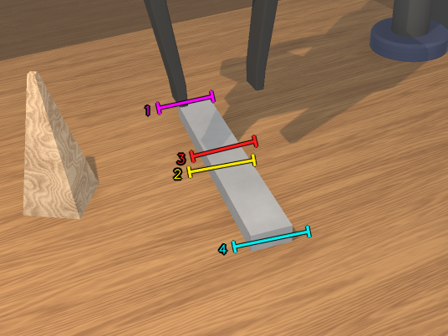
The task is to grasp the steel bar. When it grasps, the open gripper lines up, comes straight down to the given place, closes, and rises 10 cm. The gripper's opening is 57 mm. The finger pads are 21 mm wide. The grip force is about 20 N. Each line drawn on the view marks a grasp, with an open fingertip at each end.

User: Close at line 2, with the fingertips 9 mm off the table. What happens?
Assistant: It's held firmly, and lifts cleanly.
